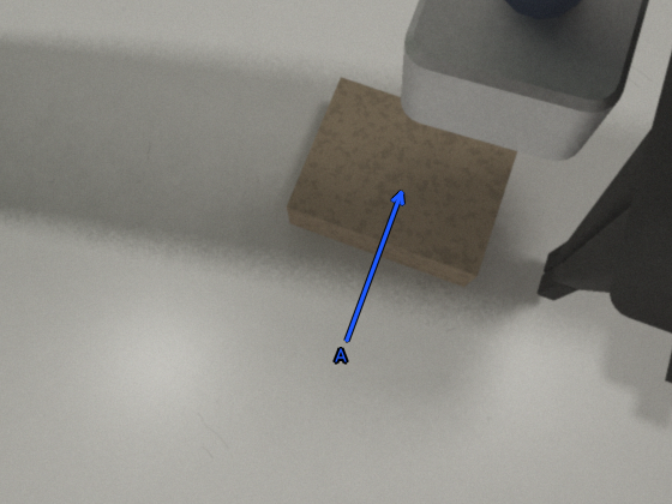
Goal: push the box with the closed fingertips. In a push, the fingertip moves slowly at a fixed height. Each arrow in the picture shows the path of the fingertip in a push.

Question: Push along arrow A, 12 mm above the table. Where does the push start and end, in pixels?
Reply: From (346, 340) to (401, 193)

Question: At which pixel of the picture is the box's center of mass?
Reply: (402, 182)

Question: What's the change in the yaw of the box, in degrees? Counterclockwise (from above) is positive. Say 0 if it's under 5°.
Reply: 0
